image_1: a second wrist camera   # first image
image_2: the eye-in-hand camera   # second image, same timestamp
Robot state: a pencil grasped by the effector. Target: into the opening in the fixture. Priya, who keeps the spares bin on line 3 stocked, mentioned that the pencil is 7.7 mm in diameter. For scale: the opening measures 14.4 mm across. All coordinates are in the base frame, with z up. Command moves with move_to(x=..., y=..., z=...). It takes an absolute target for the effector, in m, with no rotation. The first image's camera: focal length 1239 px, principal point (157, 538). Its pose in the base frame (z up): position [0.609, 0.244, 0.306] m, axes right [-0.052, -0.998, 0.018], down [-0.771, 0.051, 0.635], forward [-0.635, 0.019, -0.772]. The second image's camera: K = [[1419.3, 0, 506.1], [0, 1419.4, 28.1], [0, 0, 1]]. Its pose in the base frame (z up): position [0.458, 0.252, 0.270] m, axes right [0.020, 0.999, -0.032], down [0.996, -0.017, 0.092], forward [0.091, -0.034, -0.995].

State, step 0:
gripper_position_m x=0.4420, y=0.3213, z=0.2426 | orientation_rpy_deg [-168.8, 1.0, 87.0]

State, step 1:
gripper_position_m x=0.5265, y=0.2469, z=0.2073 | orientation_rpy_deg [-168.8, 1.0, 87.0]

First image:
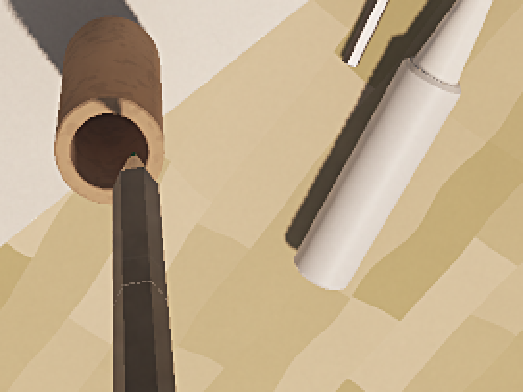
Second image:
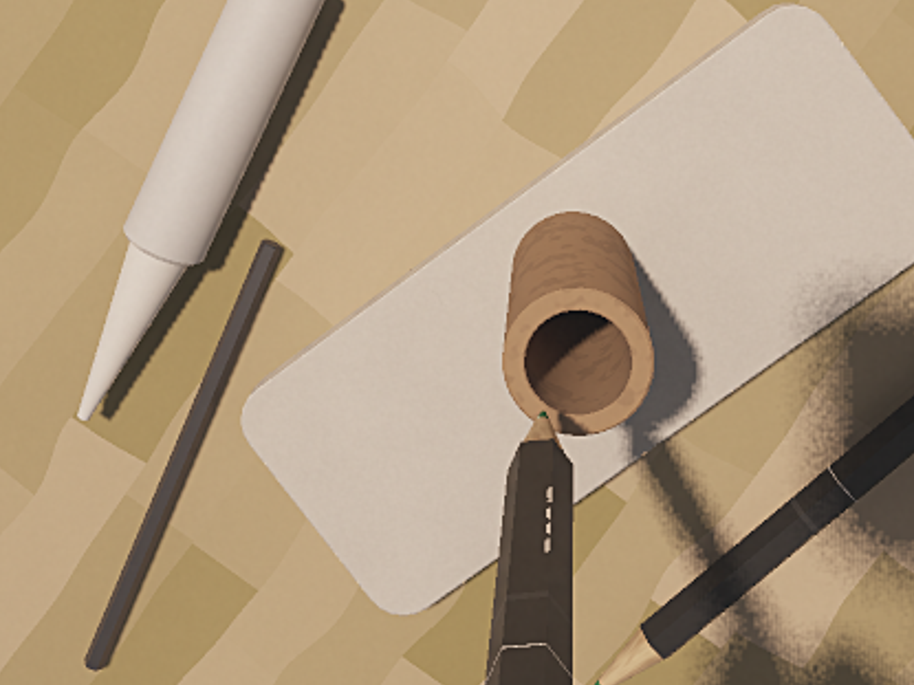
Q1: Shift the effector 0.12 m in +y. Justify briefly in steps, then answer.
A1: Now at x=0.5265, y=0.2469, z=0.2073
Move by x=0.0000, y=0.1200, z=0.0000
x: 0.5265 + 0.0000 = 0.5265
y: 0.2469 + 0.1200 = 0.3669
z: 0.2073 + 0.0000 = 0.2073
Final answer: move_to(x=0.5265, y=0.3669, z=0.2073)
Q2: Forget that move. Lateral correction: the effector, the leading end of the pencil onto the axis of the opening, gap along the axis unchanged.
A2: move_to(x=0.5231, y=0.2516, z=0.2073)
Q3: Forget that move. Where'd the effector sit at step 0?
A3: x=0.4420, y=0.3213, z=0.2426
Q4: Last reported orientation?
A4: [-168.8, 1.0, 87.0]
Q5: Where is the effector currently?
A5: x=0.5265, y=0.2469, z=0.2073
